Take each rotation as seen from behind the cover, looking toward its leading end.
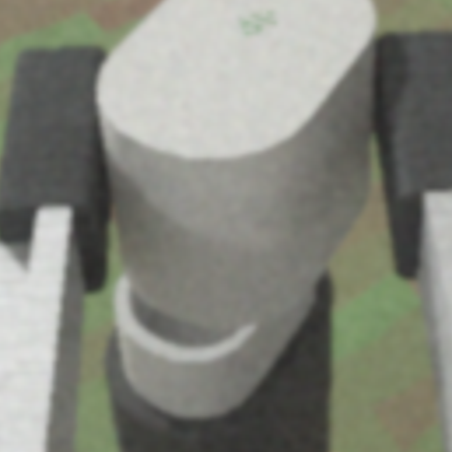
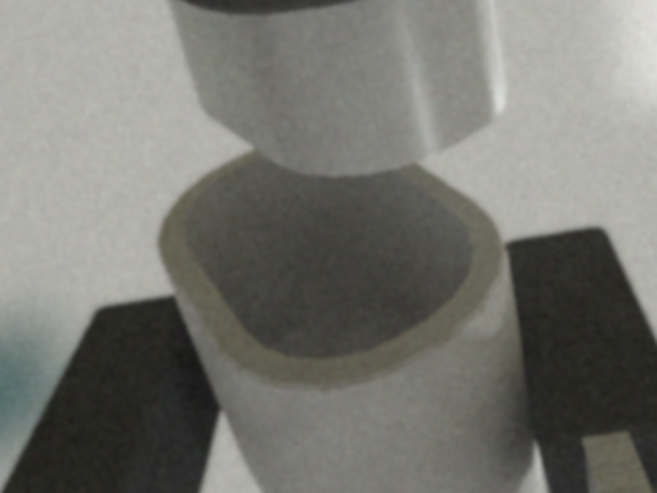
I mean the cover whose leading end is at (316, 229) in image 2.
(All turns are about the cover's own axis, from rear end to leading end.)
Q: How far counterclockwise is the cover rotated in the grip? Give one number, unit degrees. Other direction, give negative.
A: -32
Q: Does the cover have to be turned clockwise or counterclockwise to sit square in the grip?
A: Counterclockwise
